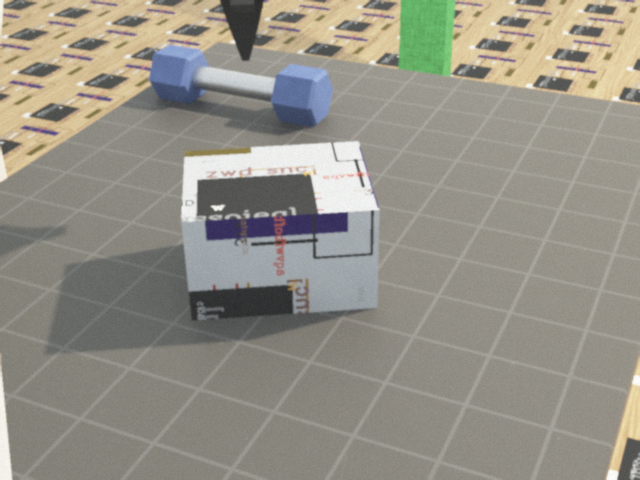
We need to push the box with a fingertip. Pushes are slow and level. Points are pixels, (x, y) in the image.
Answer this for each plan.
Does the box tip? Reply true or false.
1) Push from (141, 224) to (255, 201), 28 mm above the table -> false
